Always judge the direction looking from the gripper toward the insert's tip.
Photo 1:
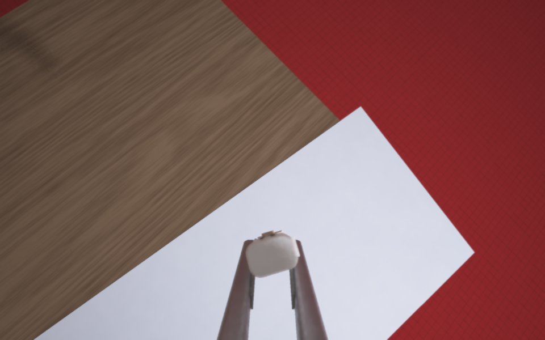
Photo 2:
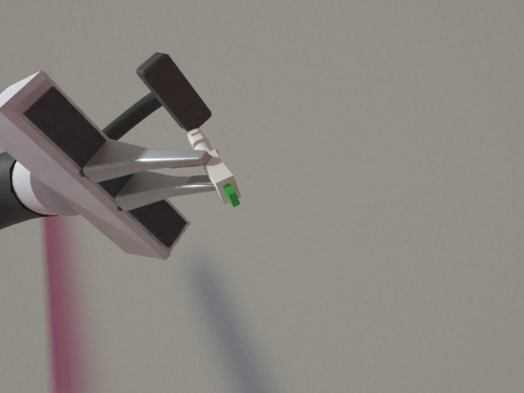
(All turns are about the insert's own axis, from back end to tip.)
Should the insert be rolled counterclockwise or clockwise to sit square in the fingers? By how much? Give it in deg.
15.9° clockwise

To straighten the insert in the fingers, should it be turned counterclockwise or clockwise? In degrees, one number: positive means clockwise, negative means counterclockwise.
+15.9
